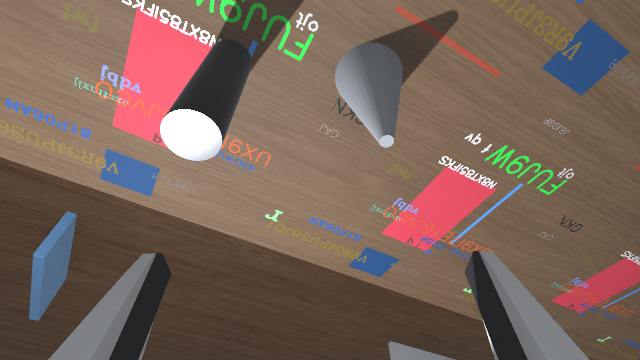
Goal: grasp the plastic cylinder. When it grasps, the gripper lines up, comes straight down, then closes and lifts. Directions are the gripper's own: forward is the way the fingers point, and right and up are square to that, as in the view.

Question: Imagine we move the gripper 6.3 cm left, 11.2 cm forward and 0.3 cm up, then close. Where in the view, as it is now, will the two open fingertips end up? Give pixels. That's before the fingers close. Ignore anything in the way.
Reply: (118, 89) and (284, 88)

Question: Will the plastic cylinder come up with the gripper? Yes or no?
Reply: Yes

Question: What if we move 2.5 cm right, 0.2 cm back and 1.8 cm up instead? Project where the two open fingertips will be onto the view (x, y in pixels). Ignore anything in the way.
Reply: (240, 224) and (585, 222)

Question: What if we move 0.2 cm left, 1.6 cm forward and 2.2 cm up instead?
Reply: (159, 169) and (464, 167)

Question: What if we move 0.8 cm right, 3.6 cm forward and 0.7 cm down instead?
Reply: (224, 198) and (452, 197)

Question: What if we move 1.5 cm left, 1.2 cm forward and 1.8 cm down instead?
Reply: (149, 265) and (399, 264)

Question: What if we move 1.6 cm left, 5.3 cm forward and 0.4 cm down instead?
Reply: (175, 166) and (386, 165)

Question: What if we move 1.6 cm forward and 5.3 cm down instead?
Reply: (214, 309) and (422, 308)

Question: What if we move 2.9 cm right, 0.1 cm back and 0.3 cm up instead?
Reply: (264, 258) and (572, 257)

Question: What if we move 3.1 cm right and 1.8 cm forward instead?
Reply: (276, 219) and (541, 217)
